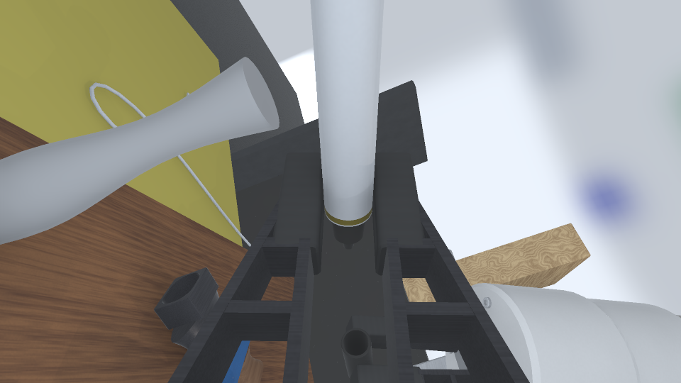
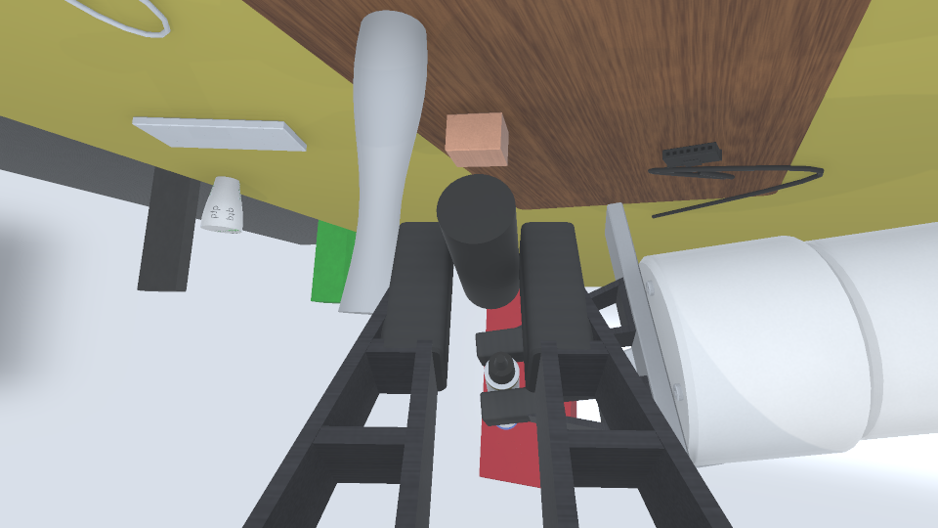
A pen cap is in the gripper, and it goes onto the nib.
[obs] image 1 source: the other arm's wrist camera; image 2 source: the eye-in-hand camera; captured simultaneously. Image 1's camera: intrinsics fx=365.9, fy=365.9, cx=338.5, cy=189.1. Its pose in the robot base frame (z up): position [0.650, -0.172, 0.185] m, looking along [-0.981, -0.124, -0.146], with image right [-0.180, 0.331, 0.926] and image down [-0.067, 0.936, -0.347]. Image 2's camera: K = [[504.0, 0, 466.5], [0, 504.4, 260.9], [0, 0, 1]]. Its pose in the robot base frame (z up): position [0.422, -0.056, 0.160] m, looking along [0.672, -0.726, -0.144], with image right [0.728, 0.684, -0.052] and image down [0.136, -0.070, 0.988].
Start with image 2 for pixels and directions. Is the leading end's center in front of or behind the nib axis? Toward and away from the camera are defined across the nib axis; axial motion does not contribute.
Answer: In front
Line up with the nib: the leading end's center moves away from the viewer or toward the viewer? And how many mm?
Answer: 2.7 mm away
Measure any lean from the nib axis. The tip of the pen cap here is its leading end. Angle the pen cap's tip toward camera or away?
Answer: toward
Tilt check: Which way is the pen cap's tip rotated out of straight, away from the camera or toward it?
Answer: The tip is rotated 5° away from the camera.
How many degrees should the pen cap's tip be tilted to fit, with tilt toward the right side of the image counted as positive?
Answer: -2°
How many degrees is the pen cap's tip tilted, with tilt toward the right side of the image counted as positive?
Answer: 2°
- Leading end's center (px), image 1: (355, 342)
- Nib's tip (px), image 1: (348, 245)
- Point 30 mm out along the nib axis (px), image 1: (348, 300)
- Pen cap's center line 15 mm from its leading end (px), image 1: (358, 356)
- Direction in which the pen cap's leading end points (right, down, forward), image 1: [-0.10, -0.70, -0.70]
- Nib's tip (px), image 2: (500, 358)
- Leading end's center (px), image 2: (491, 281)
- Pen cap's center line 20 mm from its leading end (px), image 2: (482, 241)
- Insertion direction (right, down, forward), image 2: [0.09, 0.47, 0.88]
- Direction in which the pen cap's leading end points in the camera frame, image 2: [0.12, 0.40, 0.91]
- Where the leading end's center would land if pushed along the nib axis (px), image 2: (500, 366)
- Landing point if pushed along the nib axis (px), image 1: (358, 244)
